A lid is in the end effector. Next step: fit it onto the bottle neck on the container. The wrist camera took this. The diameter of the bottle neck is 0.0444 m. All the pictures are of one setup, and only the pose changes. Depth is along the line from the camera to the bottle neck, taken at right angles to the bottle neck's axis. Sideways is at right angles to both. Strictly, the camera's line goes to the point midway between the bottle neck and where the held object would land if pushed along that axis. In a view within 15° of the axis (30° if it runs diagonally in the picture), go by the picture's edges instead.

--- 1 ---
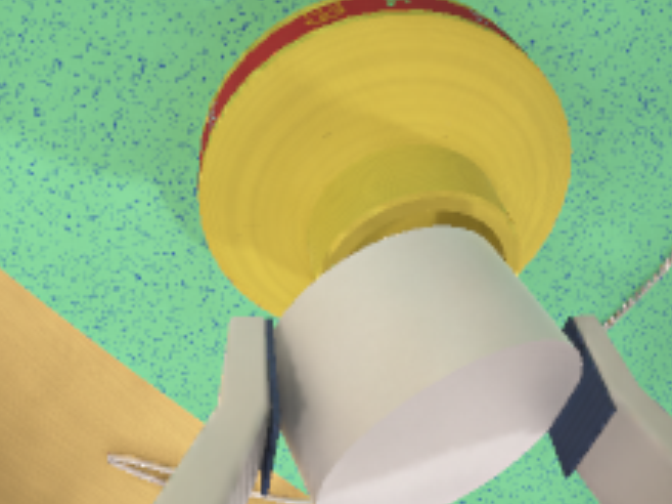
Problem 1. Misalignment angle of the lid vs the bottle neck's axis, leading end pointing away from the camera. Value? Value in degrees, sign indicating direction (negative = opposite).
-9

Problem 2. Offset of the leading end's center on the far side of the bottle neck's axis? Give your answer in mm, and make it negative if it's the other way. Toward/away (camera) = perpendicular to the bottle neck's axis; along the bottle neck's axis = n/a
-8.9

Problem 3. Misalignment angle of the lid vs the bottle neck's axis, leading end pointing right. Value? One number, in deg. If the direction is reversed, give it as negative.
-15
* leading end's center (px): (386, 333)
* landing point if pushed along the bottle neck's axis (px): (369, 265)

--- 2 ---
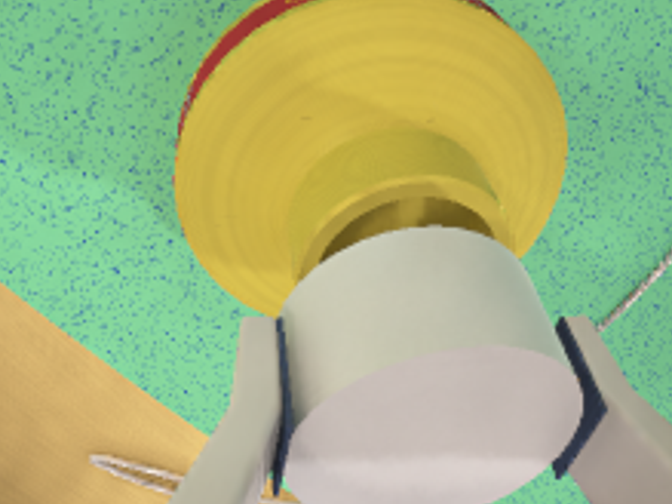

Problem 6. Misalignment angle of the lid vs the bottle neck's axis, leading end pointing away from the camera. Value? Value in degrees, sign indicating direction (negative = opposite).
0

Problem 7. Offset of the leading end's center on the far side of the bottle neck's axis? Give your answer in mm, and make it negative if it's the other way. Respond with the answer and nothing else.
0.8

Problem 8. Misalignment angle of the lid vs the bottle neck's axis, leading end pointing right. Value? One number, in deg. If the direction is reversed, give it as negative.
0
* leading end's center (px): (406, 332)
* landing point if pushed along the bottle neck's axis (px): (392, 282)

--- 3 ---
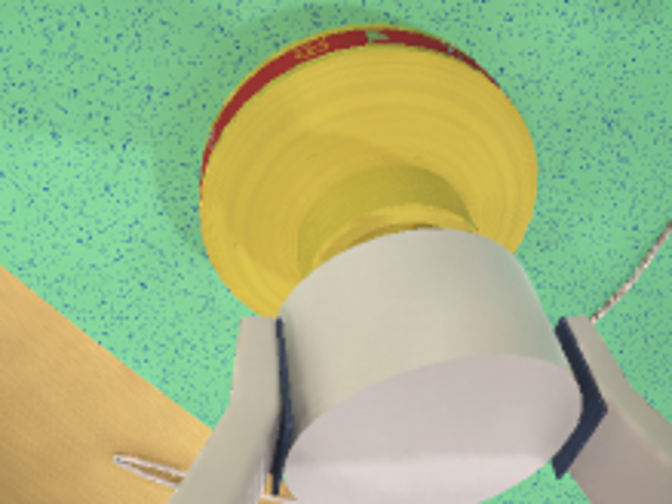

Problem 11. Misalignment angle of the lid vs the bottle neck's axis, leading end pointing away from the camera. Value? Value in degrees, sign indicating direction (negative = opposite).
-4

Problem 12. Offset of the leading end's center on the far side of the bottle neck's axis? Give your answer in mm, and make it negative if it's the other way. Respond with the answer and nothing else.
-18.7

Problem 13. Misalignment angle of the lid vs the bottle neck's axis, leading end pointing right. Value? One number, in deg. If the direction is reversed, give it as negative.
0
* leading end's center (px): (403, 331)
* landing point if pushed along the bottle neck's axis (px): (372, 228)

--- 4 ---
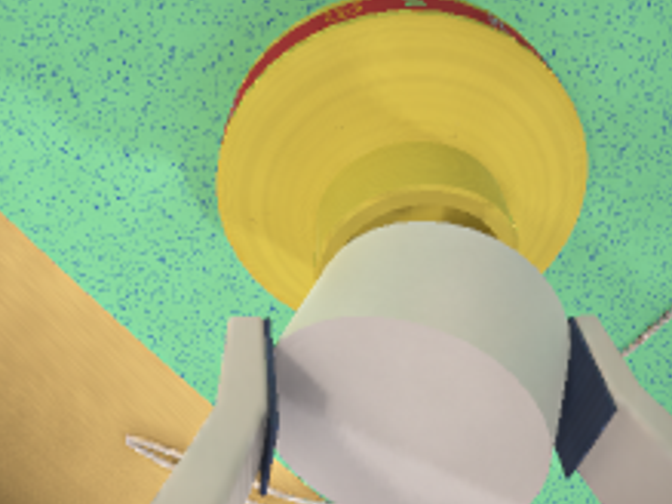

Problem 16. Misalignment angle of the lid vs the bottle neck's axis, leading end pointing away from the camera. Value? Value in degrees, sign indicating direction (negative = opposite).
9

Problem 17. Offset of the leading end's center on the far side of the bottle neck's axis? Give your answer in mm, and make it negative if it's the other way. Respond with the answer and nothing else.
-3.6

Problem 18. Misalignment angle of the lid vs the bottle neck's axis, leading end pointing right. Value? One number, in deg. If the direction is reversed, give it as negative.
20
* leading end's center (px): (438, 336)
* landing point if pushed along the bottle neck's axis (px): (425, 262)

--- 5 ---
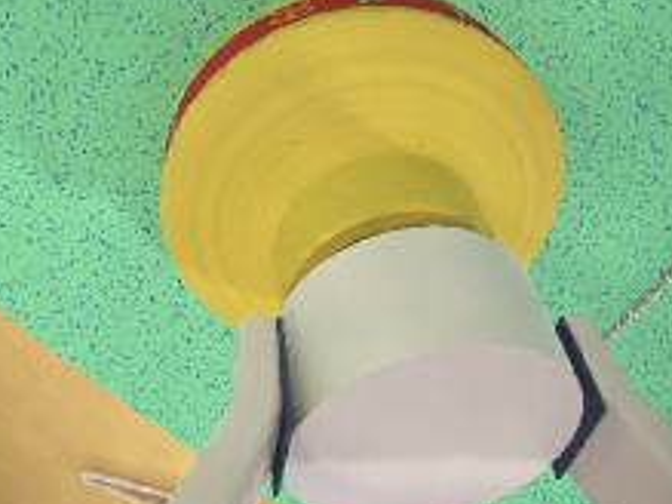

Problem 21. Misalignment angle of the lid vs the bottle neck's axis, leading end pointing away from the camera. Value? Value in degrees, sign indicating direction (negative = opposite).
-1

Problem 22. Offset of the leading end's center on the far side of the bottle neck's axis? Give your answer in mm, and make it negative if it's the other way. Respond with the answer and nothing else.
-0.1

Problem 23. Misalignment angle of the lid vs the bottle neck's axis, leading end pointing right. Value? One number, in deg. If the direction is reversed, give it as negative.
0
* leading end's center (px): (406, 332)
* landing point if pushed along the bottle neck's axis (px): (398, 303)

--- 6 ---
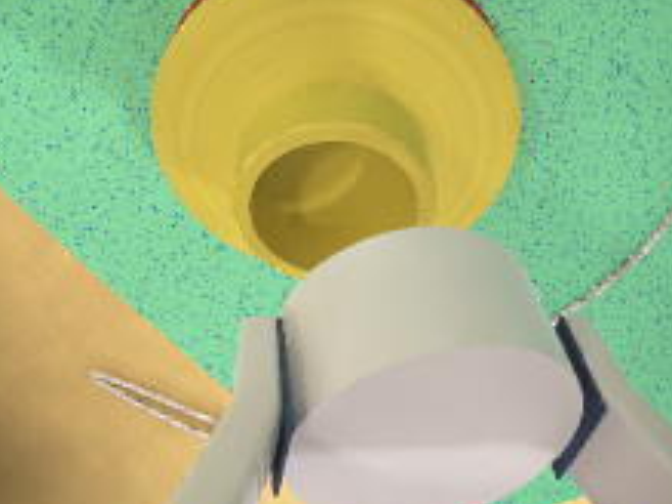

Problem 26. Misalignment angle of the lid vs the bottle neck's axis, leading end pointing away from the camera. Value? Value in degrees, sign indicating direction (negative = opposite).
2

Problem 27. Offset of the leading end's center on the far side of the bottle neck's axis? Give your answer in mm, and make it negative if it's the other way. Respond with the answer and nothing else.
2.7

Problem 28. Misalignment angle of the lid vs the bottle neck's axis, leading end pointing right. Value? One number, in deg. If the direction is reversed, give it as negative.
-9
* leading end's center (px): (406, 332)
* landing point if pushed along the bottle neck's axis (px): (397, 220)

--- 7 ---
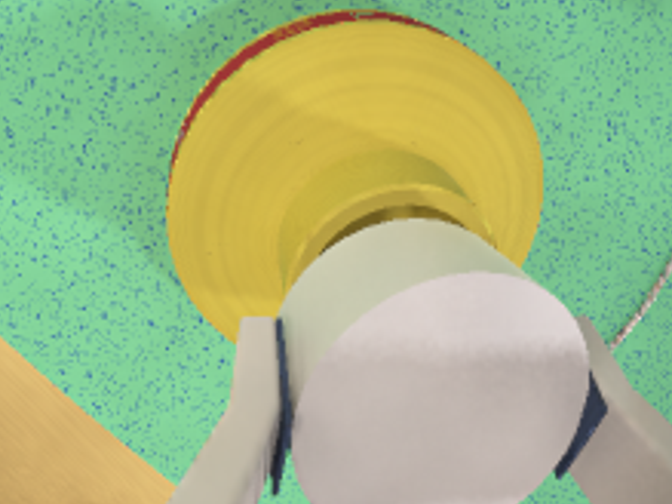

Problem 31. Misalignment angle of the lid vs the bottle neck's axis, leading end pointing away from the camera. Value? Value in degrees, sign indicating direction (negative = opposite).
9

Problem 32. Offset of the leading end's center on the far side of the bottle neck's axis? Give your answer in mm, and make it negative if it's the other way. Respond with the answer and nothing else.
1.2

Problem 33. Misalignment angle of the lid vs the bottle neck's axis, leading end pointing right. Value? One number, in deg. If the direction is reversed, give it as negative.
-6
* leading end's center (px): (401, 346)
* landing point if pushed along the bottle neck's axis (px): (382, 299)

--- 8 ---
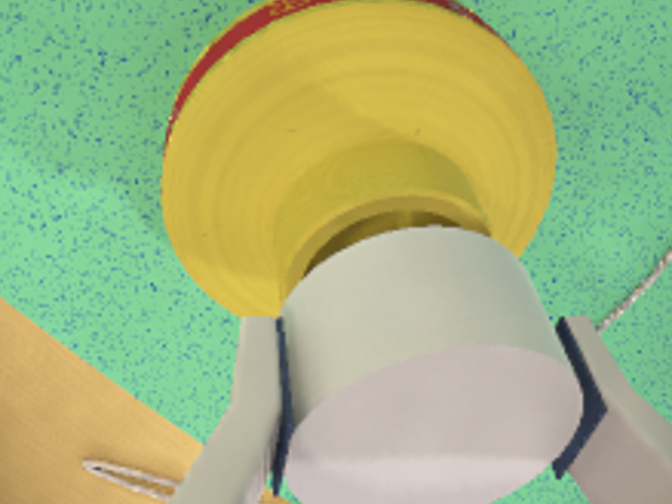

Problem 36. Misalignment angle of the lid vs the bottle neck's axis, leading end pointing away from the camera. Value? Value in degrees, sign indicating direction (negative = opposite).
0

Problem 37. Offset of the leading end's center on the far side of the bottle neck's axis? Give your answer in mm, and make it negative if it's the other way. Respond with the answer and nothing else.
0.0

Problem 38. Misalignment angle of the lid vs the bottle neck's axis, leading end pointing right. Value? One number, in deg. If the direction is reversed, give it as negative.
0
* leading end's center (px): (406, 332)
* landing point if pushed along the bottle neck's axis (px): (393, 286)
